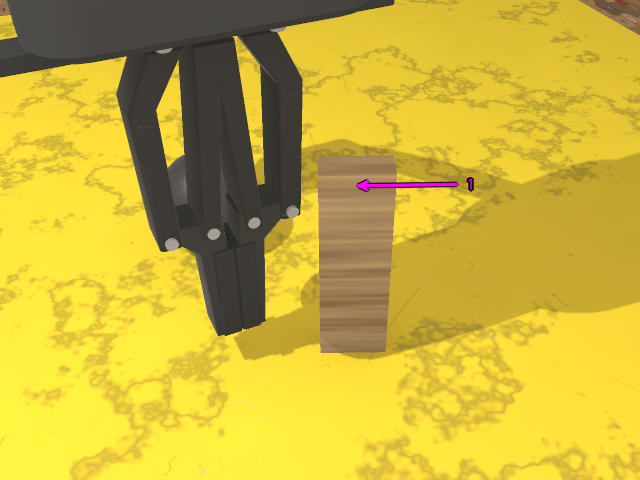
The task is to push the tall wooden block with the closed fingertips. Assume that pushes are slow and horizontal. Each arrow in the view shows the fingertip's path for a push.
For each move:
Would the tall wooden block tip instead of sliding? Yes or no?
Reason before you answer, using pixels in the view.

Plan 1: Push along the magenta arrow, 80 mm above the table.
Center of mass: (354, 261)
Path: (456, 184) to (359, 185)
The push is 80 mm up, and the edge of the base is 14 mm past the center of mass.
Tipping takes table friction over about 0.2, and most tables have more.
Answer: Yes
